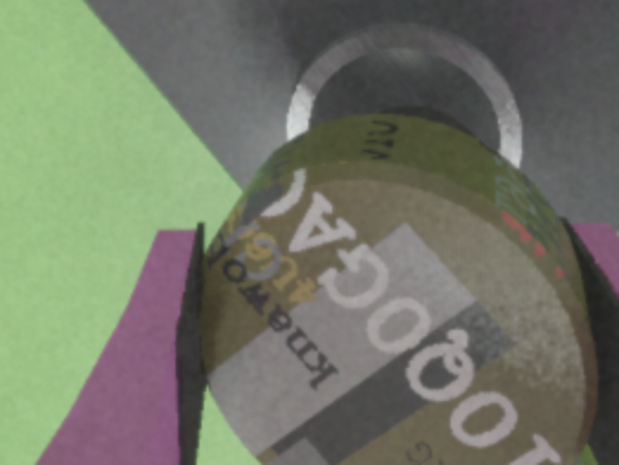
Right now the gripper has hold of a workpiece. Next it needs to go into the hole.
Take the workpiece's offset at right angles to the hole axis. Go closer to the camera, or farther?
Closer.
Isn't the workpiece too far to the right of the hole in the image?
Yes
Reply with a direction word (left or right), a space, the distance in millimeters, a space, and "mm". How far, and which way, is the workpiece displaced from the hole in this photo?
right 1.6 mm
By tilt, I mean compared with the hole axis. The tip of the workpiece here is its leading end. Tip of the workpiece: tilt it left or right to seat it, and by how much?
Left by 6°
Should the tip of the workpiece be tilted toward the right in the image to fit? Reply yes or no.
no
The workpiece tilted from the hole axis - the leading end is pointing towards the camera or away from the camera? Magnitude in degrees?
6 degrees away
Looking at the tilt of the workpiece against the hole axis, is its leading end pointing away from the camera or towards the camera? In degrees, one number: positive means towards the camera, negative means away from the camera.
-6
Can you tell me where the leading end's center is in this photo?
(416, 177)
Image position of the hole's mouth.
(402, 137)
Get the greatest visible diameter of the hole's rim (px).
193
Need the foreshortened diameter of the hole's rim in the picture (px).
171
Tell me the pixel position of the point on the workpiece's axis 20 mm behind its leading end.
(395, 281)
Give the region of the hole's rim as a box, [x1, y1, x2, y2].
[307, 49, 500, 221]
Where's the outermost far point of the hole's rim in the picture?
(403, 221)
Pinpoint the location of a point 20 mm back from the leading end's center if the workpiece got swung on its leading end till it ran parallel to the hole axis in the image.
(421, 303)
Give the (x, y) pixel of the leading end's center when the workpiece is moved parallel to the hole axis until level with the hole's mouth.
(416, 159)
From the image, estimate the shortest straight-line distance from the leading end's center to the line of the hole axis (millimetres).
3.3
